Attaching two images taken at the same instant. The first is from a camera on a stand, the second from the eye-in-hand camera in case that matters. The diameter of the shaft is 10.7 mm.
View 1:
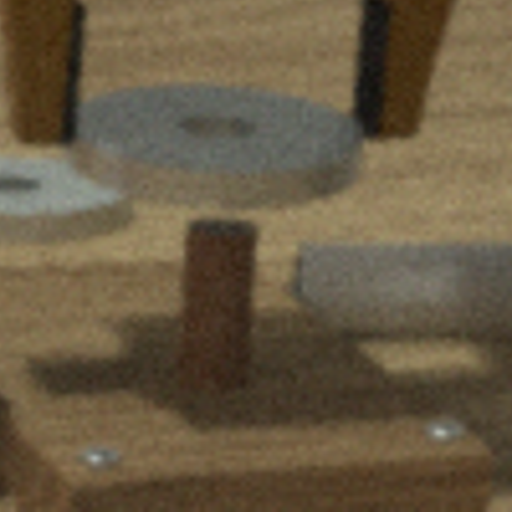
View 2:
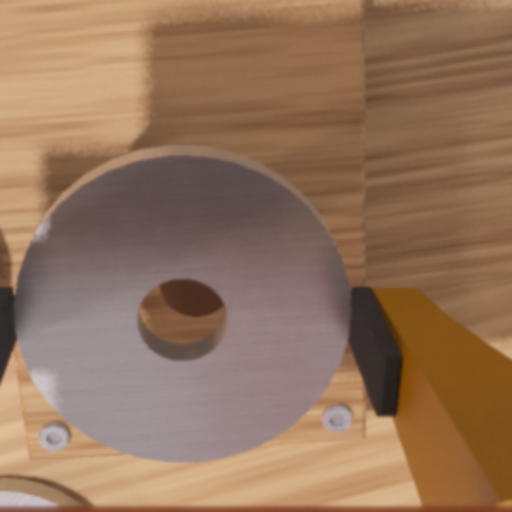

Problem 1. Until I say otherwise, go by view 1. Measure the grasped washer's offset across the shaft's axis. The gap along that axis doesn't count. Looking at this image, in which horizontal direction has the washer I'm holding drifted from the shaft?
To the left.
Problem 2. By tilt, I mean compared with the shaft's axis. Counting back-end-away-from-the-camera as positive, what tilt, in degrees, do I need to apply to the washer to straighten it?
4 degrees
